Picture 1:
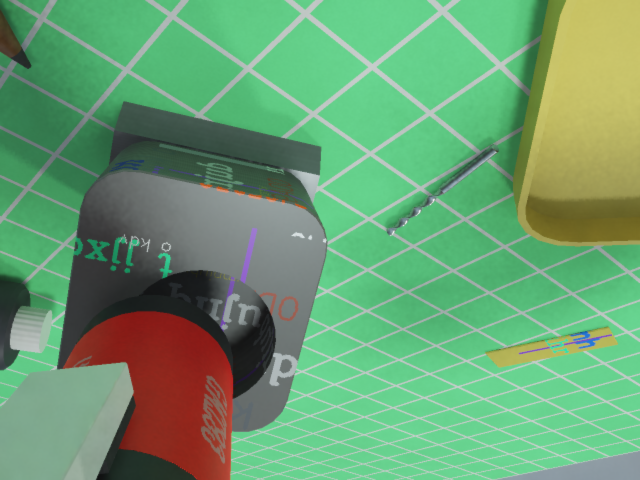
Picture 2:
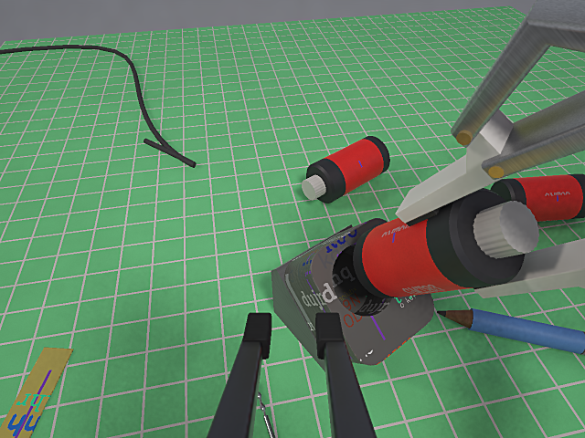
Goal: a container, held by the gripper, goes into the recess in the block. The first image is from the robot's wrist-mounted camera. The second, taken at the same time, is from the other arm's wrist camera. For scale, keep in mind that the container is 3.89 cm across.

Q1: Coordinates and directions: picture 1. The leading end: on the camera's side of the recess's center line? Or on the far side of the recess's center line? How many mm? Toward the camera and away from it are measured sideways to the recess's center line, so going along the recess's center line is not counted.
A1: 3.3 mm to the far side

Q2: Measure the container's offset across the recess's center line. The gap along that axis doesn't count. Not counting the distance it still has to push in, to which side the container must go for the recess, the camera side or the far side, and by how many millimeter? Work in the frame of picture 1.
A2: To the camera side, 3.3 mm.

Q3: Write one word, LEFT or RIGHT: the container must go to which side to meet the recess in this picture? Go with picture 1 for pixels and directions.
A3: RIGHT

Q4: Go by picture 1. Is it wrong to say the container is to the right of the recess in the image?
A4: Yes

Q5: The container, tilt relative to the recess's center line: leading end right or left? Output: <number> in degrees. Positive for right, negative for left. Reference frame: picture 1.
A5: +1

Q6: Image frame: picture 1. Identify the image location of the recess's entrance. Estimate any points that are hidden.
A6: [200, 340]

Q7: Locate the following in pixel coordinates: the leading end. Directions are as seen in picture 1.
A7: [155, 362]

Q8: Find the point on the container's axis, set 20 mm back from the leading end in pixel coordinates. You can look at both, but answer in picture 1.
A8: [144, 407]

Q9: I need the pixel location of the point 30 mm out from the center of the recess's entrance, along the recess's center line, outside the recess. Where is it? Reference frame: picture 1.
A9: [194, 404]

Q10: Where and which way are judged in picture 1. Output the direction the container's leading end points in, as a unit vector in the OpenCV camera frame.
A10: [-0.12, -0.32, 0.94]

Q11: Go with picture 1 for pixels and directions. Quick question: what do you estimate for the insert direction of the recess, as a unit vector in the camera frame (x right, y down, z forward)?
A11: [-0.14, -0.32, 0.94]

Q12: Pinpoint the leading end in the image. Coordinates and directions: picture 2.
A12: [381, 262]

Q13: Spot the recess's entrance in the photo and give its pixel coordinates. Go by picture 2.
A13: [364, 279]

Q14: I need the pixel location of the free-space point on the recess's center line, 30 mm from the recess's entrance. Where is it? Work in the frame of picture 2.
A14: [396, 273]

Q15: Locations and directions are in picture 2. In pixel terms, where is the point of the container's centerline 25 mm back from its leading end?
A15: [410, 255]

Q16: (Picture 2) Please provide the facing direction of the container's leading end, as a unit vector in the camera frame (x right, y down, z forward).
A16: [-0.38, 0.25, 0.89]

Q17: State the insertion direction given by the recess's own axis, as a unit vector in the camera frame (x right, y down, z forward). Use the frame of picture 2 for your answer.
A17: [-0.37, 0.23, 0.90]

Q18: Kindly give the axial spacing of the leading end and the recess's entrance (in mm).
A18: 7.8

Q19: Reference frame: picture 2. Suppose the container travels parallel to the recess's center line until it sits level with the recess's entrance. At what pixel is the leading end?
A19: [374, 264]

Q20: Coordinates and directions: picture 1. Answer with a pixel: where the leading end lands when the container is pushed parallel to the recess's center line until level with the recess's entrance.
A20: [159, 347]

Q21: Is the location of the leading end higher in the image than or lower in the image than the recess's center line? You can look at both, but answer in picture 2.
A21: Higher

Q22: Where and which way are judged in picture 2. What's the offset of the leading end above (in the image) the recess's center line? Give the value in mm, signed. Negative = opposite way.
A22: +6.8

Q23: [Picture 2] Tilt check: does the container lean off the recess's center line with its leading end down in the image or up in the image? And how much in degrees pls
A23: 1 degree down

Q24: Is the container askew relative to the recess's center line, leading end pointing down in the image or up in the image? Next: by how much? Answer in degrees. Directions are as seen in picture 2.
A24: 1 degree down

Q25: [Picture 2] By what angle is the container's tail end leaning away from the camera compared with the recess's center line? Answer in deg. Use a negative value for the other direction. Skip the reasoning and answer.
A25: +1
